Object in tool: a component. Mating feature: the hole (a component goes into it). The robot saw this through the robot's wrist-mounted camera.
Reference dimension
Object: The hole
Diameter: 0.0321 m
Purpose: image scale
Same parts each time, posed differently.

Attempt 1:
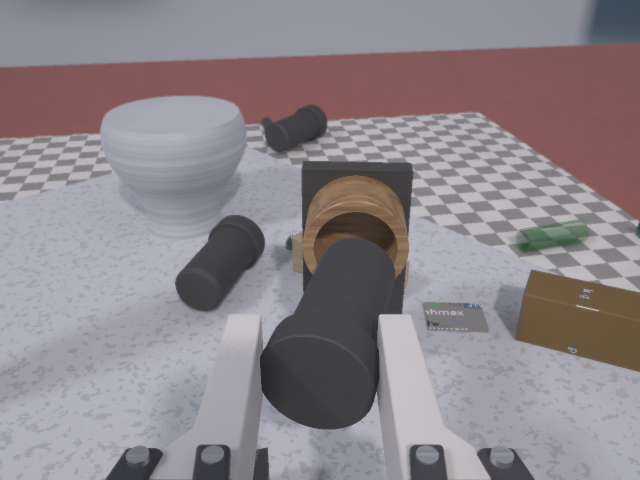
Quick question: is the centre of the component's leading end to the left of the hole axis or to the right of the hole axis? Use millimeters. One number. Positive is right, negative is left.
1
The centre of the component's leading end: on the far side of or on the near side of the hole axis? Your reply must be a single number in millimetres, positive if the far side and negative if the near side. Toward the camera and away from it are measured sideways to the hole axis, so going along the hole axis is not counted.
0
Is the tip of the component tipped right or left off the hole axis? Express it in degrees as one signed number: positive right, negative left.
11
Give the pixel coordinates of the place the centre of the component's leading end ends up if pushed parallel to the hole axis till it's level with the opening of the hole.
(358, 250)
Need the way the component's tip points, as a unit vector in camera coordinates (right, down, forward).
[0.25, -0.46, 0.85]
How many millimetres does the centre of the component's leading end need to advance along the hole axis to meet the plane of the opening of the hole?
14 mm

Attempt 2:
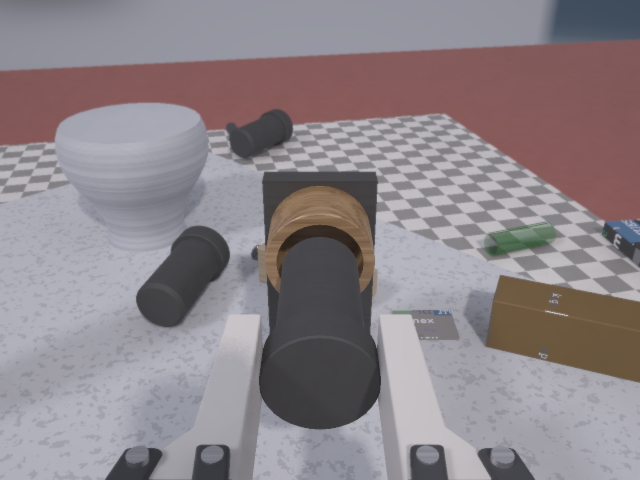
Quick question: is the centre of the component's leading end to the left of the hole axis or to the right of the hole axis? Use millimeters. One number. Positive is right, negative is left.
0
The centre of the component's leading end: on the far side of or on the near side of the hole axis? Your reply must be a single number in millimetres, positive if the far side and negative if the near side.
0
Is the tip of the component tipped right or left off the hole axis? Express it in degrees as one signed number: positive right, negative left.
0
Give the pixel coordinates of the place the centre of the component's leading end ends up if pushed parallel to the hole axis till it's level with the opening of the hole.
(319, 263)
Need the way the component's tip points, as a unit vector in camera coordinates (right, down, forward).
[0.00, -0.47, 0.88]
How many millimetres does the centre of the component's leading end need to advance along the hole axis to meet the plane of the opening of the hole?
3 mm

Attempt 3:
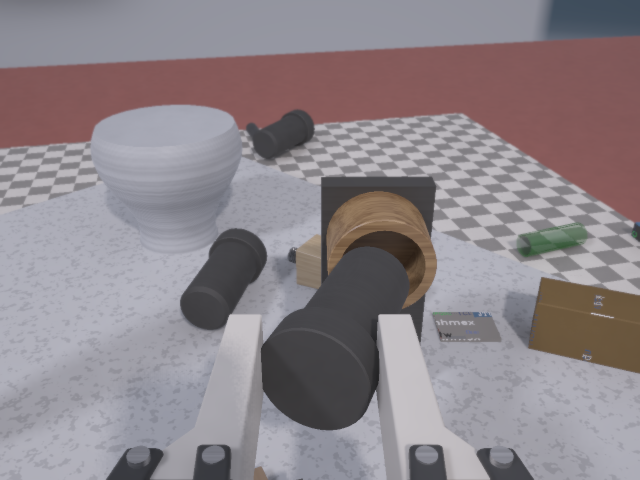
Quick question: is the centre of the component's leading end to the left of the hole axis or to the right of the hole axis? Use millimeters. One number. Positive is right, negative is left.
-4
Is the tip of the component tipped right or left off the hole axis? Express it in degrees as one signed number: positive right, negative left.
19
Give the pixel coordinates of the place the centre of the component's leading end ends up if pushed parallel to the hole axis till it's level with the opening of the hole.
(371, 269)
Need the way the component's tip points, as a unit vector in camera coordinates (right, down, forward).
[0.34, -0.39, 0.85]
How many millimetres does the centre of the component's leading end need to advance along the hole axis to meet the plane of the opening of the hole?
7 mm

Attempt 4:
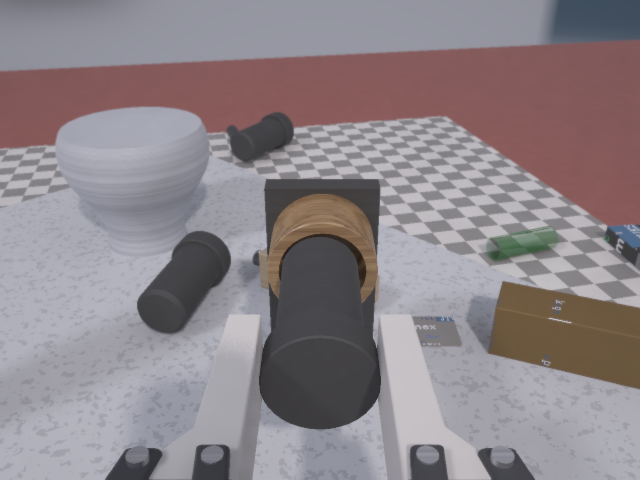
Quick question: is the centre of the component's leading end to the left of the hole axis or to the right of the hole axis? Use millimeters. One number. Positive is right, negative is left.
-1
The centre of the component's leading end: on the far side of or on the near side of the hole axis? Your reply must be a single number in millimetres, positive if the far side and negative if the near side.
-2
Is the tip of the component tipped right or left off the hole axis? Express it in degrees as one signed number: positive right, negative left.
0
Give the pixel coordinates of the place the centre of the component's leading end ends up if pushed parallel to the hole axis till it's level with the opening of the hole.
(319, 267)
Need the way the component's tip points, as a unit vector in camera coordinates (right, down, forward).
[0.00, -0.47, 0.88]
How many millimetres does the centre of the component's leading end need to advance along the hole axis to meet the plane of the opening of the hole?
0 mm

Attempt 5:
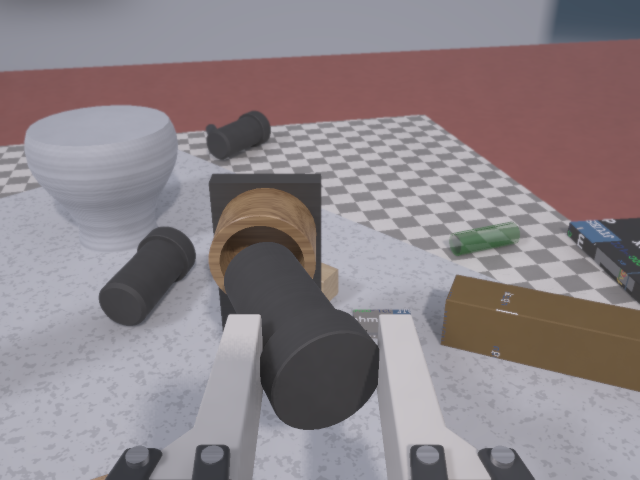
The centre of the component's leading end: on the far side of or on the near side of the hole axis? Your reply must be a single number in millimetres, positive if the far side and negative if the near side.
-3
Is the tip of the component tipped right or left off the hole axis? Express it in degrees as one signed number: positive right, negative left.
-22
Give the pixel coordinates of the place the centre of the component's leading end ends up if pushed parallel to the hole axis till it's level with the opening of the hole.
(262, 257)
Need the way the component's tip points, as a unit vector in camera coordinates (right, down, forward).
[-0.38, -0.43, 0.82]
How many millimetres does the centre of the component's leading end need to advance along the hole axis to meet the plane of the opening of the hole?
12 mm

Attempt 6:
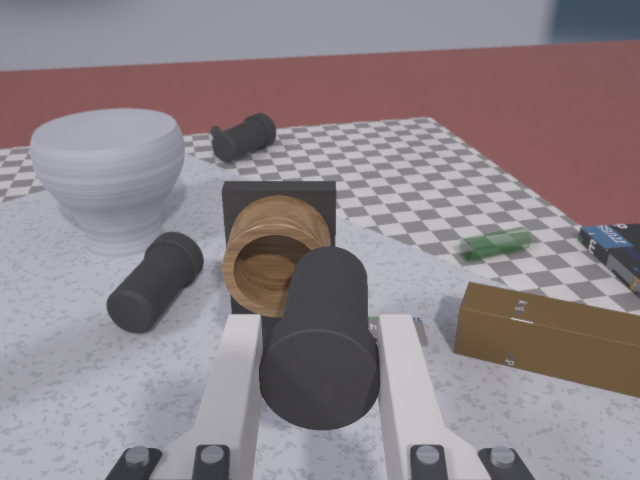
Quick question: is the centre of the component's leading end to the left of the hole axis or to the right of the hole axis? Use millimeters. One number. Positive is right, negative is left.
20
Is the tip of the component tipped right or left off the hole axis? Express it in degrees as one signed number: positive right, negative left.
4
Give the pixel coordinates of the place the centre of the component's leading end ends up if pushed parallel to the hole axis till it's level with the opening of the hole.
(330, 273)
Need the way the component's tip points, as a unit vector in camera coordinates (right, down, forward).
[0.07, -0.39, 0.92]
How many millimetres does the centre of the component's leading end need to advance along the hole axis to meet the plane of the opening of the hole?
3 mm

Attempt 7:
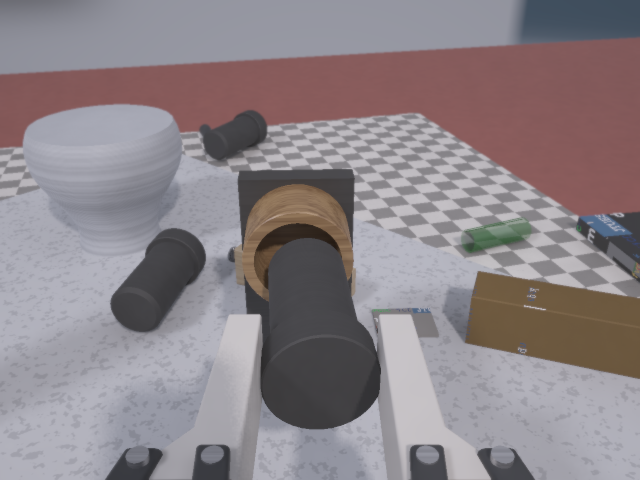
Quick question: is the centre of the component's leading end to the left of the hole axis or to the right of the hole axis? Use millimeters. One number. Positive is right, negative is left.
3
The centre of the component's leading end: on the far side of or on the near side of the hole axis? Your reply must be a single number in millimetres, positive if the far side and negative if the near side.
2
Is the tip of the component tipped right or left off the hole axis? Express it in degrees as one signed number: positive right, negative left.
-3
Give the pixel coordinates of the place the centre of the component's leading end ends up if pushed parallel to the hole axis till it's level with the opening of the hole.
(305, 267)
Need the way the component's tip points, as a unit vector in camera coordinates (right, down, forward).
[-0.09, -0.46, 0.88]
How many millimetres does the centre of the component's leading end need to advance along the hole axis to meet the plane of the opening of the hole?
1 mm

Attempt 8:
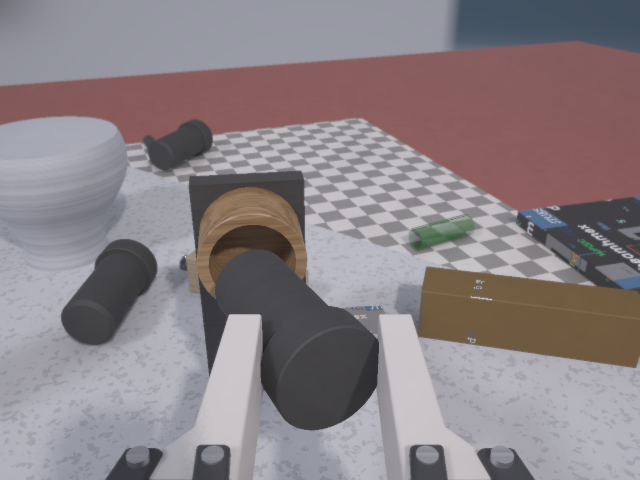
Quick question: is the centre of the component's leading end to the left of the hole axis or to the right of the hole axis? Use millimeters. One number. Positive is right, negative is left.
-1
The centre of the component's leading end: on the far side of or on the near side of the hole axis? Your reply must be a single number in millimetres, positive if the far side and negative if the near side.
3
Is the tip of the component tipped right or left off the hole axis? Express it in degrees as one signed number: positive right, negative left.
-19
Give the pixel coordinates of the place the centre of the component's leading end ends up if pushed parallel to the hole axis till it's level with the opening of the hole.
(249, 270)
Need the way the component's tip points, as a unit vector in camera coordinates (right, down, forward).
[-0.45, -0.37, 0.81]
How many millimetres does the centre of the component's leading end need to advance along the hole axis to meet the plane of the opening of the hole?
9 mm
